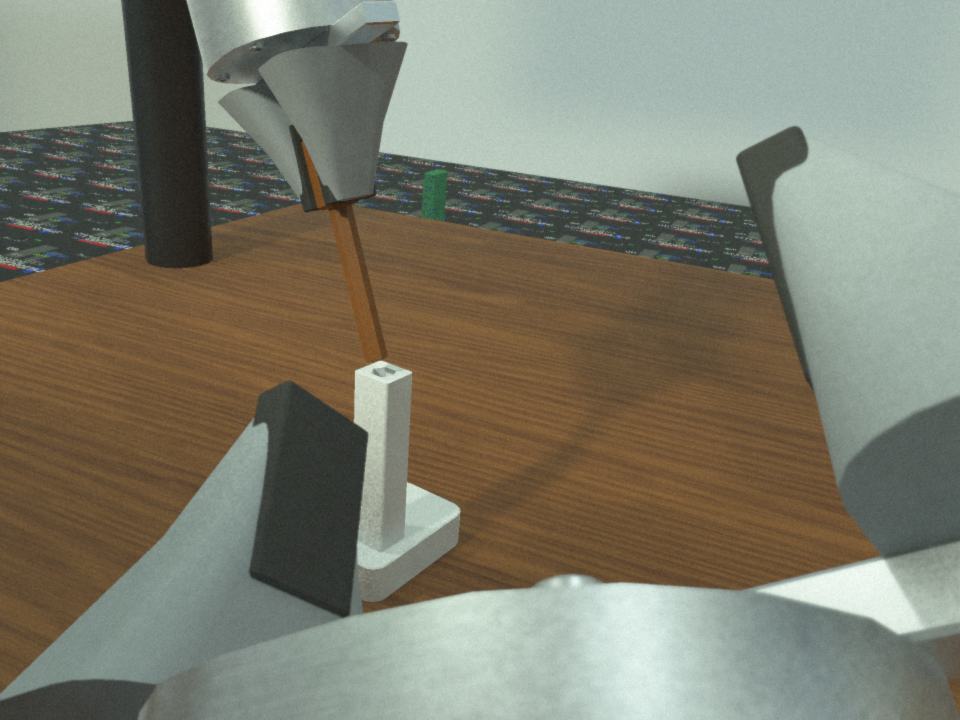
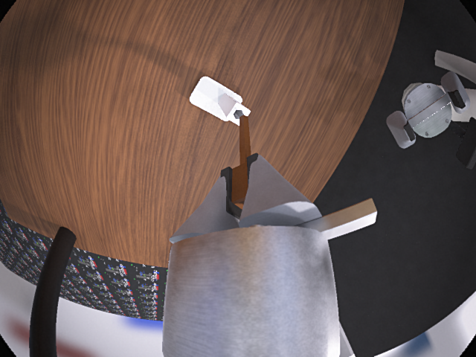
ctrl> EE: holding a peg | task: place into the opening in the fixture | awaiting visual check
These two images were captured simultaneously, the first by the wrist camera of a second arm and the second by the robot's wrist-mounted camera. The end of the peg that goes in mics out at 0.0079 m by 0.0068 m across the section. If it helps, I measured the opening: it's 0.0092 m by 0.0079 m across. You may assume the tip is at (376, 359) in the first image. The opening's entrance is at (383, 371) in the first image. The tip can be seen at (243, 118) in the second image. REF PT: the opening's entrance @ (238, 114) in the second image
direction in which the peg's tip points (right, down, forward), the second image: [0.00, -0.78, 0.62]
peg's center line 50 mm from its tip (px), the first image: (342, 215)
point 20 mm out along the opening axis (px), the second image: (244, 121)
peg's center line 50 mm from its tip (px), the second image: (245, 164)
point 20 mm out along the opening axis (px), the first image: (385, 318)
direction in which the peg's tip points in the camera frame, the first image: [0.21, 0.96, 0.17]
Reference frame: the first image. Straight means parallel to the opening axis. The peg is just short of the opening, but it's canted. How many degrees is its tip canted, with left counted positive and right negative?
-15°
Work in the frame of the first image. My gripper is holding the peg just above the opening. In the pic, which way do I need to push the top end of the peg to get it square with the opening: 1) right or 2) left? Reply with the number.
1
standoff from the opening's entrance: 5.8 mm
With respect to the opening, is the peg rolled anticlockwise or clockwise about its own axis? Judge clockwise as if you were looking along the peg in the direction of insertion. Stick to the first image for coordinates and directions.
clockwise
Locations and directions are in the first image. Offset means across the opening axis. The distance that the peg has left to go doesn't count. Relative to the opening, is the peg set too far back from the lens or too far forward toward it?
Too far forward toward the lens, 2.6 mm.
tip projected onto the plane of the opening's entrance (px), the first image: (376, 374)
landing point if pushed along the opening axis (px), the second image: (242, 116)
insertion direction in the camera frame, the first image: [-0.08, 0.92, 0.38]
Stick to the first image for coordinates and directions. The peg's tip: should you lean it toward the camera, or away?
away
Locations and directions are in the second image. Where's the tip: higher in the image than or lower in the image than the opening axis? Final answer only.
lower
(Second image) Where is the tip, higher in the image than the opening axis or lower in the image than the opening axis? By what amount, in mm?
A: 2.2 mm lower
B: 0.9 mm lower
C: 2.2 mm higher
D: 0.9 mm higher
A
